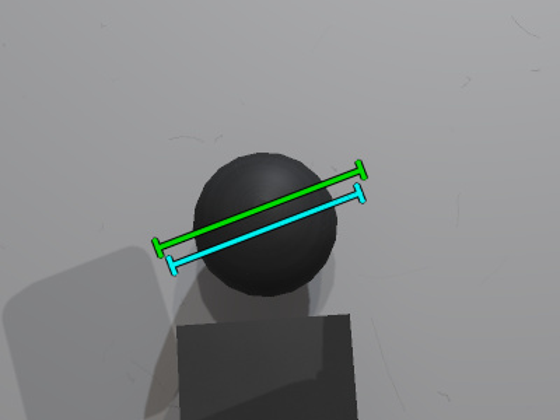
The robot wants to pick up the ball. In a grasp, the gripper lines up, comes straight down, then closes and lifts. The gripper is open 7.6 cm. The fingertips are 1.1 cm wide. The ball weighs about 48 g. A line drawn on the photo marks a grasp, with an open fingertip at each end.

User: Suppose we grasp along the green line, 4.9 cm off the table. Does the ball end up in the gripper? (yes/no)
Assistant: no
